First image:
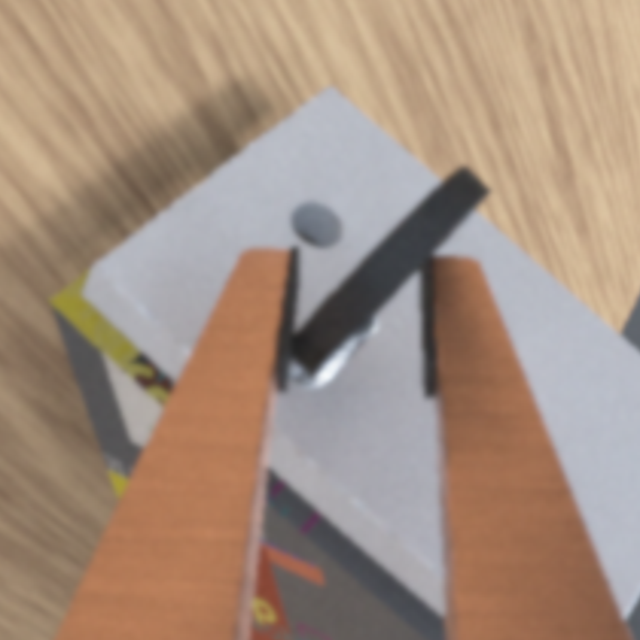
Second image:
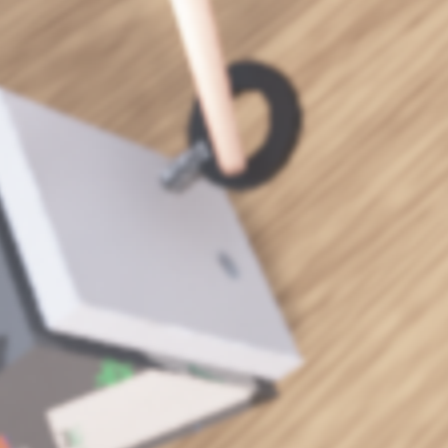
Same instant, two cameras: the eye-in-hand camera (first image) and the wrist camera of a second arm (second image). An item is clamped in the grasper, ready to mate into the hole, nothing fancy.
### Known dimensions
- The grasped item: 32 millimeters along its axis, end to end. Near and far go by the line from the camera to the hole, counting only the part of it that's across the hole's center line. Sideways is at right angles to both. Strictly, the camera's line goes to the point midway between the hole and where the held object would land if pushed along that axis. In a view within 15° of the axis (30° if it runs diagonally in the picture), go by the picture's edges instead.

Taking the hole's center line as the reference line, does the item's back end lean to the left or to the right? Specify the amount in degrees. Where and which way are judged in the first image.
right, 4°
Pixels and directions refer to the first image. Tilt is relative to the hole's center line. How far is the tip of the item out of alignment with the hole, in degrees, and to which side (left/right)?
4 degrees, left
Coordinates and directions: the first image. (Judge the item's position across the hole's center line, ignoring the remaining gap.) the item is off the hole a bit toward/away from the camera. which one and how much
toward, 17.5 mm
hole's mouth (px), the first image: (317, 224)
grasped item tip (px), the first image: (305, 364)
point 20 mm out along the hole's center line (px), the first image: (382, 116)
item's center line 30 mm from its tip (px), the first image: (442, 210)
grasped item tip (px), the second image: (168, 184)
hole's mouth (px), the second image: (228, 265)
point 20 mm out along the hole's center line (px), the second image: (310, 204)
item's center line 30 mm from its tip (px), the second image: (286, 93)
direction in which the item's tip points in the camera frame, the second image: [-0.75, 0.58, 0.34]
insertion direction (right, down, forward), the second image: [-0.77, 0.59, 0.26]
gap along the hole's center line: 0.4 mm
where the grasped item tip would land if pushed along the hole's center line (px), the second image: (166, 185)
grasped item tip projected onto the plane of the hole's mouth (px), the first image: (304, 366)
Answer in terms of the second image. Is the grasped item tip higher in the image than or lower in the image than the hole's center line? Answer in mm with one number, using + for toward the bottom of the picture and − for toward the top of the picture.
-18.8
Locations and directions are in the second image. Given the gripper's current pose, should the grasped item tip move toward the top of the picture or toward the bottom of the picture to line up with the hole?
down
